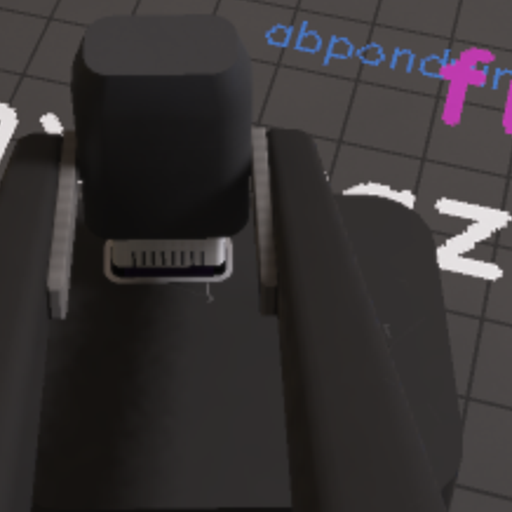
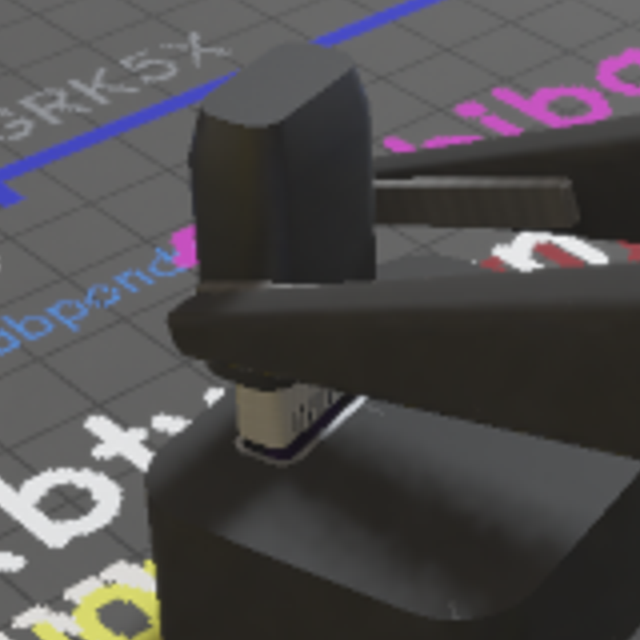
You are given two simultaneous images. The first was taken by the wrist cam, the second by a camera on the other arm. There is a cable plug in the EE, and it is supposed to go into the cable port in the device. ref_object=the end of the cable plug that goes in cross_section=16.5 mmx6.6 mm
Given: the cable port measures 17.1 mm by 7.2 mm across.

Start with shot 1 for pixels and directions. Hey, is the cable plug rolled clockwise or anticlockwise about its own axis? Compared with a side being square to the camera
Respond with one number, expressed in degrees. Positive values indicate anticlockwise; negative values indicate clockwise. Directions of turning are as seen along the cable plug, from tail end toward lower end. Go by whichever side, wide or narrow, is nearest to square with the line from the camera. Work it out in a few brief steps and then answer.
Across its lower end, its midline runs from [112, 249] to [224, 247]
Square to the camera, that would run from [112, 250] to [224, 246]
So it's rolled about 2° clockwise
Answer: -2
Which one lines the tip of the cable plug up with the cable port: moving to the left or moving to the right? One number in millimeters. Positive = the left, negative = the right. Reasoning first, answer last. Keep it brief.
Lower end at [168, 248], cable port at [168, 257]
Gap along the axis ≈ 1.1 mm
Pushed straight in, it lands at [168, 252]
Its miss has a component of 0.3 px to the right
Scale that way ≈ 6.78 px/mm
Offset = 0.3 / 6.78 = 0.0 mm
Answer: 0.0
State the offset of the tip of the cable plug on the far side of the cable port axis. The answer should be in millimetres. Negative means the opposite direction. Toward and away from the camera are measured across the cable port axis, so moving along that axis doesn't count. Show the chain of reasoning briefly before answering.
Shot 1: lower end at [168, 248], cable port at [168, 257]
Shot 2: lower end at [297, 408], cable port at [302, 417]
Let g be the gap along the axis, d the offset away from shot 1's camera, and s the offset to the right in shot 1
s ≈ 0.1 mm
In shot 1 it looks 1.2 mm out along the axis: 0.57 g + 0.82 d = 1.2
In shot 2 it looks -0.6 mm across the axis (right is positive): -0.82 d + 0.57 s = -0.6
Solving: g = 1.0 mm, d = 0.8 mm
Answer: 0.8
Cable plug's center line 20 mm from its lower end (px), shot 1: [165, 164]
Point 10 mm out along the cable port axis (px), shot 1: [166, 216]
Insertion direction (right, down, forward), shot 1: [0.01, 0.67, 0.74]
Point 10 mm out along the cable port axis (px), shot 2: [298, 349]
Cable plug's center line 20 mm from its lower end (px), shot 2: [289, 268]
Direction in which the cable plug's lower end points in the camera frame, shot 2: [0.00, 0.82, 0.57]
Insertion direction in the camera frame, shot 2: [0.00, 0.82, 0.57]
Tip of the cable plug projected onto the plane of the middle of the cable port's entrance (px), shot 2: [297, 415]
